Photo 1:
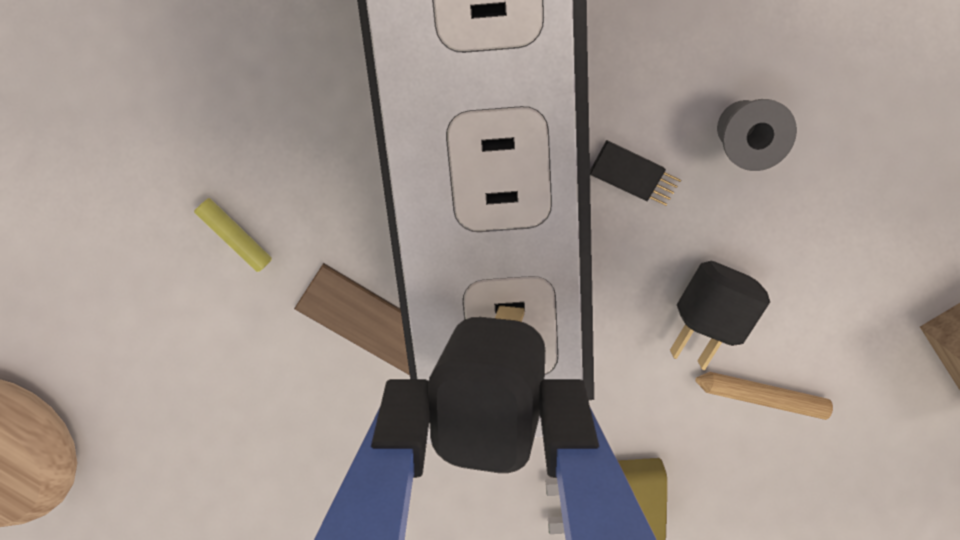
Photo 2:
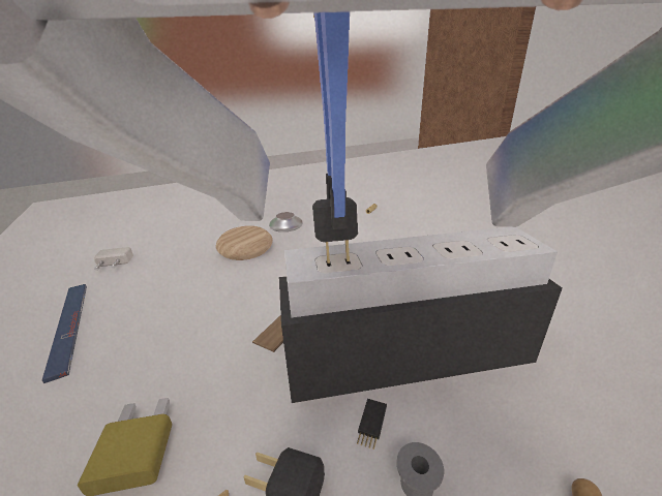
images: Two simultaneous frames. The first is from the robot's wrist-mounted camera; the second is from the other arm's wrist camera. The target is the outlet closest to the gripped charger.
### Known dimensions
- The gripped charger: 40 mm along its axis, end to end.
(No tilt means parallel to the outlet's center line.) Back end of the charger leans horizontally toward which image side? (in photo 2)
Left

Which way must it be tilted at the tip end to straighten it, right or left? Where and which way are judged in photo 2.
left

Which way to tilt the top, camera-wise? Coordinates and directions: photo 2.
Toward the camera.
